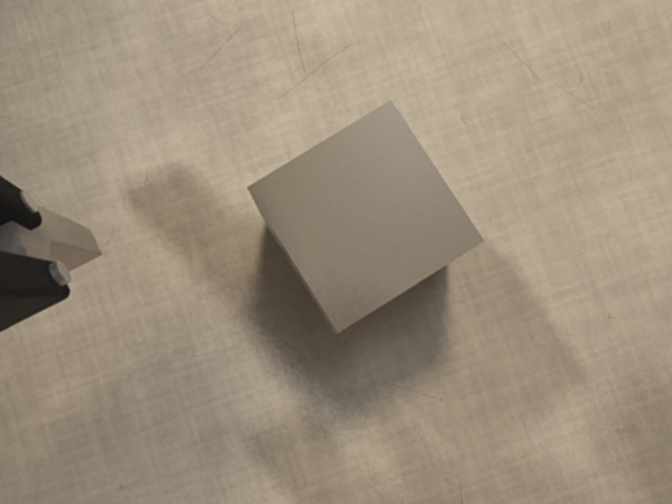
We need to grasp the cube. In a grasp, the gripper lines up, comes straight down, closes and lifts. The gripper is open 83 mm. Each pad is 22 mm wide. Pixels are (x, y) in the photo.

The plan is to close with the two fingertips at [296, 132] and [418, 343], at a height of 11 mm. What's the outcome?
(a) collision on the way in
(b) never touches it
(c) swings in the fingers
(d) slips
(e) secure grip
e
